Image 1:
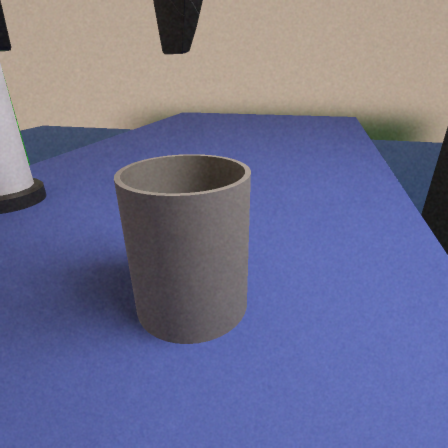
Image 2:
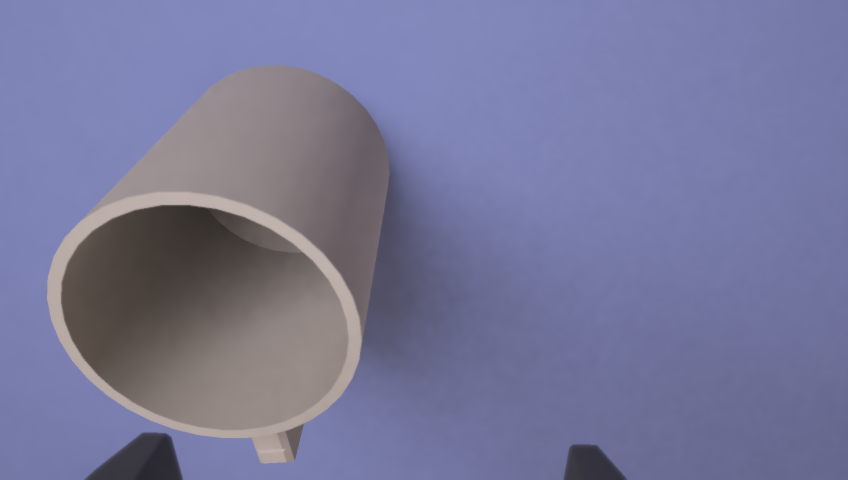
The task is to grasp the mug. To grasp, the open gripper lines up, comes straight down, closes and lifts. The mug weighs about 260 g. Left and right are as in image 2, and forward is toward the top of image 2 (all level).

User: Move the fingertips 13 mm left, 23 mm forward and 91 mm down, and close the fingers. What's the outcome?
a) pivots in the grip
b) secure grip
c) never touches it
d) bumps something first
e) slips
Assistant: d

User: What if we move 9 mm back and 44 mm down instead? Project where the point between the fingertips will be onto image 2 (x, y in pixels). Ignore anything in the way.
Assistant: [392, 336]

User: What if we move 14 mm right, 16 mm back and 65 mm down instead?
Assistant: [451, 305]

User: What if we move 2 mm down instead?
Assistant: [371, 458]
